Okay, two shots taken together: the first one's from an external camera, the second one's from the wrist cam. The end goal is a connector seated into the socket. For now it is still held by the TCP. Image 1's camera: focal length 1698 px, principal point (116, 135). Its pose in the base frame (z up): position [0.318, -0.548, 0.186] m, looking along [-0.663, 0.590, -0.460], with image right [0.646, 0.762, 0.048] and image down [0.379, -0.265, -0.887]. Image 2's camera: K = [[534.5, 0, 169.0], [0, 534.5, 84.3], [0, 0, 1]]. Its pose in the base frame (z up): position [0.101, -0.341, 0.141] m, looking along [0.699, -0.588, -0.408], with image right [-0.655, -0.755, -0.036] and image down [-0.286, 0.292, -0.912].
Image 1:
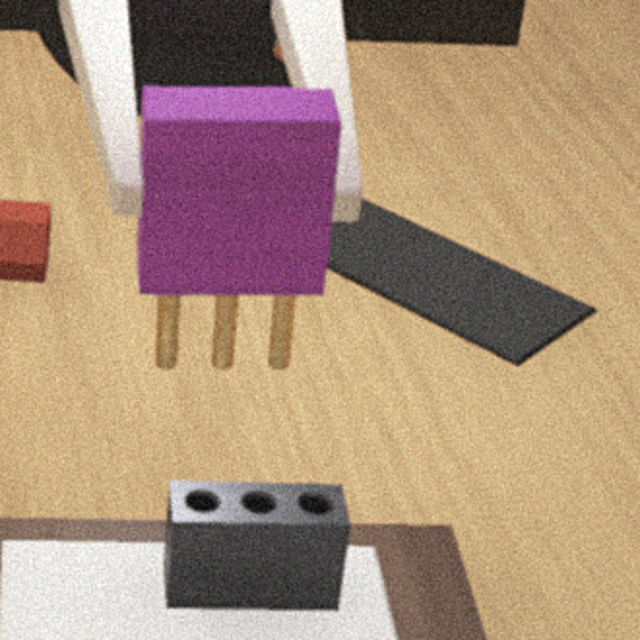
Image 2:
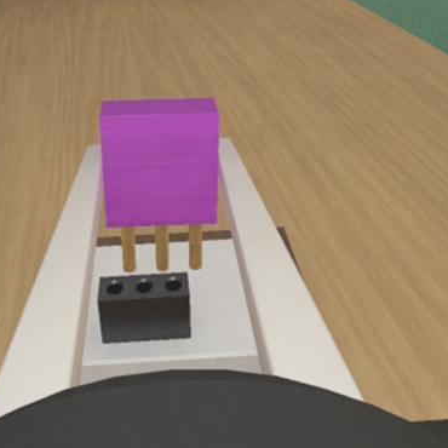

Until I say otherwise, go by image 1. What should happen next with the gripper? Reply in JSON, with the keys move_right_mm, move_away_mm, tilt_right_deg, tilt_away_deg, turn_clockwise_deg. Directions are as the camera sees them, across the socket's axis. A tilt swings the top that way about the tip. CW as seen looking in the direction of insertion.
{"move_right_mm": 7.1, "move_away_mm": -9.6, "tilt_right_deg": 1, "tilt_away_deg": 4, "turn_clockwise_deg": 0}
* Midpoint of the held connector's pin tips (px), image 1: (222, 363)
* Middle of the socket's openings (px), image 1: (259, 502)
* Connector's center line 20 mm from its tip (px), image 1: (230, 246)
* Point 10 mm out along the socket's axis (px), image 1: (265, 445)
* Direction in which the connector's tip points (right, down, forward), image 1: [-0.02, 0.86, 0.51]
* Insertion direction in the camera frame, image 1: [-0.05, 0.89, 0.46]
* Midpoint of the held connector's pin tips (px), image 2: (162, 267)
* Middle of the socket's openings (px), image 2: (143, 285)
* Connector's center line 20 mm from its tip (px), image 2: (160, 196)
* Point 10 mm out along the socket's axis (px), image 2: (141, 257)
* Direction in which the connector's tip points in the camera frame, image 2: [0.01, 0.94, 0.35]
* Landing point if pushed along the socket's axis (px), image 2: (165, 315)
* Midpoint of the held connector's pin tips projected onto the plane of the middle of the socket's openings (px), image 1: (214, 454)
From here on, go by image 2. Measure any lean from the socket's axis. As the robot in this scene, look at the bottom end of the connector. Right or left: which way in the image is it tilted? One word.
left
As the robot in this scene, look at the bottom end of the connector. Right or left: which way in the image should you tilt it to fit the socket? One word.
right
